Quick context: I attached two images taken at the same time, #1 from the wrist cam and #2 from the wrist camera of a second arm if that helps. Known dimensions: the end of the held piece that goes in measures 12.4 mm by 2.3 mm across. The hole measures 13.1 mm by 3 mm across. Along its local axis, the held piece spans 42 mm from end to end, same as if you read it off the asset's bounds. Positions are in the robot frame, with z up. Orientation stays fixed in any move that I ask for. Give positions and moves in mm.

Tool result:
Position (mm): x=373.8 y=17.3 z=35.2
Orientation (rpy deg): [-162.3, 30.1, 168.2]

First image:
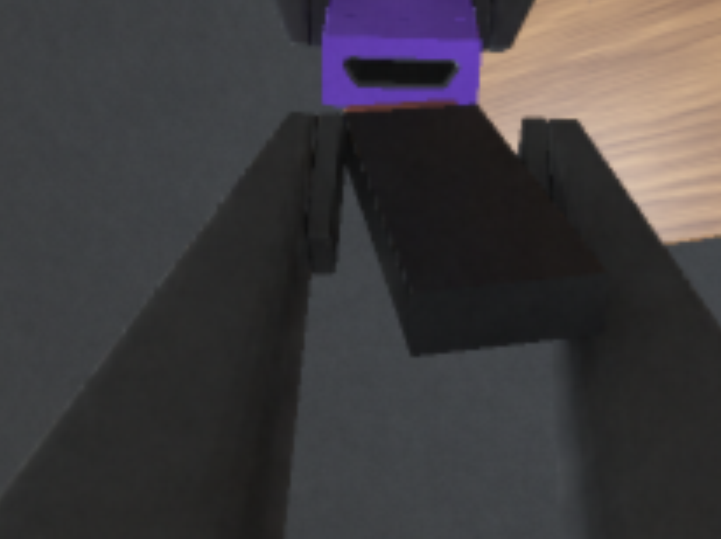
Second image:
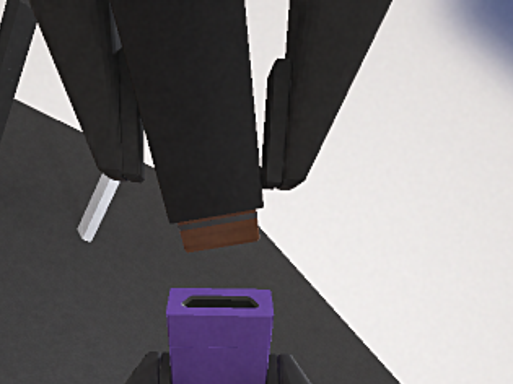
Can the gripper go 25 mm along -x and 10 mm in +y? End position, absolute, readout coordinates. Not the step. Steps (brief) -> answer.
Now at x=373.8 y=17.3 z=35.2
Move by x=-25.0 y=10.0 z=0.0
x: 373.8 - 25.0 = 348.8
y: 17.3 + 10.0 = 27.3
z: 35.2 + 0.0 = 35.2
Final answer: x=348.8 y=27.3 z=35.2
